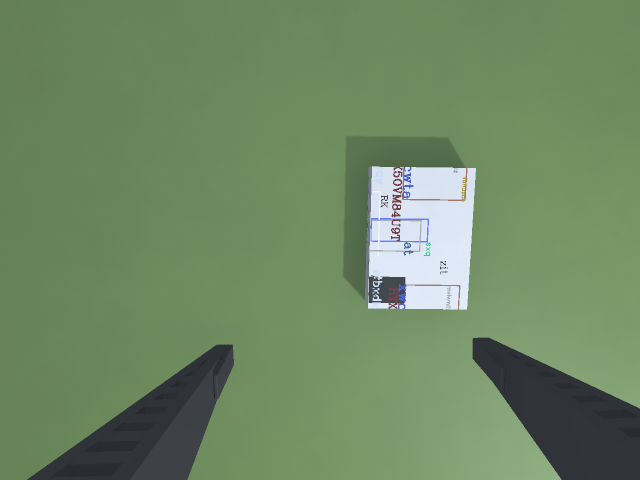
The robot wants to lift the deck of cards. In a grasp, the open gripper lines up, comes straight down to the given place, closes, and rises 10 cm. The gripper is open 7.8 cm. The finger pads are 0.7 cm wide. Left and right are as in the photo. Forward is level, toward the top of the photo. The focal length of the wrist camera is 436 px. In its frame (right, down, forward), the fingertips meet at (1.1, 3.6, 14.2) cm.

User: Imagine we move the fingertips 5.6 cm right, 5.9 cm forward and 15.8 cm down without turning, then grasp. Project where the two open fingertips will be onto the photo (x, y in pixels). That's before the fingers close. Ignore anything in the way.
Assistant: (360, 174) and (477, 171)

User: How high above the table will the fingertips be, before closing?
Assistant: 1.1 cm

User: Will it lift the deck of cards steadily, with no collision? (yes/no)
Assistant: yes
